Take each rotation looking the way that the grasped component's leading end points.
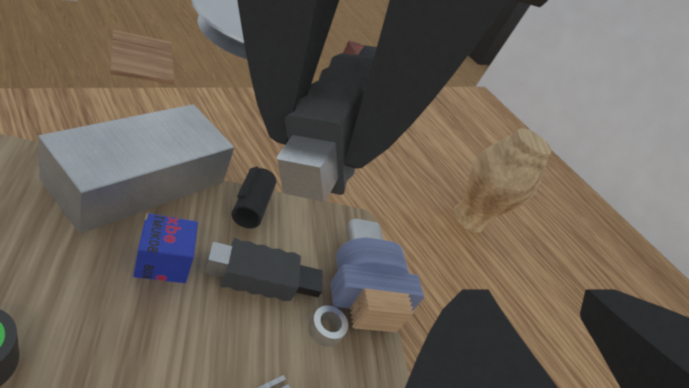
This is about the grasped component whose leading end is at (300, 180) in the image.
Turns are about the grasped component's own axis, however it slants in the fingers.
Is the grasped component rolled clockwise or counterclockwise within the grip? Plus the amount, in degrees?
Clockwise, 12 deg
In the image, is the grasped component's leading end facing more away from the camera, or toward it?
Toward
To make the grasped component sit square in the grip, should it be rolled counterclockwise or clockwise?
Counterclockwise
